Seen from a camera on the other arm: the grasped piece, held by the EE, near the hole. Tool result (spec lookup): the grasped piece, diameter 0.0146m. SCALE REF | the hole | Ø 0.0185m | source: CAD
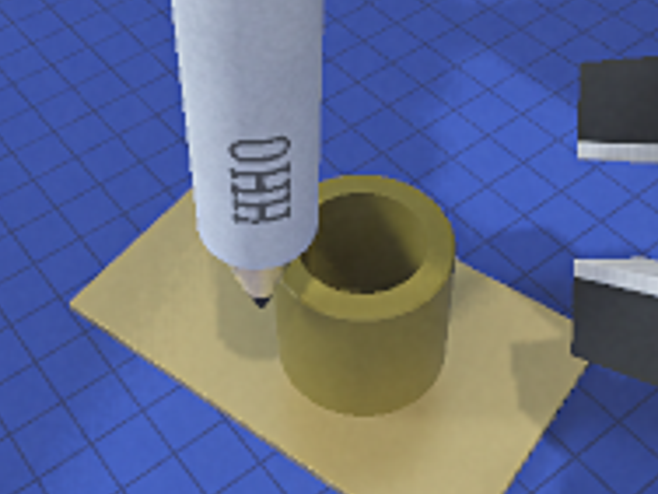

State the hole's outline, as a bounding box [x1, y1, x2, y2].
[296, 192, 427, 294]
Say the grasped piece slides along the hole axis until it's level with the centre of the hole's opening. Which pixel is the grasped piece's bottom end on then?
(261, 304)
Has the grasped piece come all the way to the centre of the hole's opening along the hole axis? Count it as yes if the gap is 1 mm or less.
yes
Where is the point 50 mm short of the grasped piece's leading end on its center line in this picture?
(249, 28)
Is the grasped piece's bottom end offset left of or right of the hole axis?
left
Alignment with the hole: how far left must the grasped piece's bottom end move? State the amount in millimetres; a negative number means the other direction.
-14.2
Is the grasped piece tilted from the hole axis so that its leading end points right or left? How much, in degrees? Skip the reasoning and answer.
left, 2 degrees
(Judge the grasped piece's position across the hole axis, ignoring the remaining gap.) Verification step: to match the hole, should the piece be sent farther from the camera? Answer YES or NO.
YES
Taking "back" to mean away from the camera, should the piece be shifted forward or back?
back
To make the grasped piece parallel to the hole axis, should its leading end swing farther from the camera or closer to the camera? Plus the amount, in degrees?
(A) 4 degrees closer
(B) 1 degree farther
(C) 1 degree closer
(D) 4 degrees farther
A
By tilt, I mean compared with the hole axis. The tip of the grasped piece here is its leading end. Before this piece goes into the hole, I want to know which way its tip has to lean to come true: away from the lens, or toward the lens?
Toward the lens
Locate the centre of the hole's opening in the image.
(361, 241)
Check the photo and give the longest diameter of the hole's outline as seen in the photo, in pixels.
131 px
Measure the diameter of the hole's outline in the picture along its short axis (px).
101 px
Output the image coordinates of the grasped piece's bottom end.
(261, 303)
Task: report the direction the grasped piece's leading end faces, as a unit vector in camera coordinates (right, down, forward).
[0.02, 0.66, 0.75]
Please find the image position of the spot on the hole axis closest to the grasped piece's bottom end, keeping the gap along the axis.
(361, 240)
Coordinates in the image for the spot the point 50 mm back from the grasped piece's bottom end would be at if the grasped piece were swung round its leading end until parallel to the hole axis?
(227, 8)
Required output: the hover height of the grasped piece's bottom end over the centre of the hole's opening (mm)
0.2 mm
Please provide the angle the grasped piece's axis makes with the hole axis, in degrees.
4 degrees
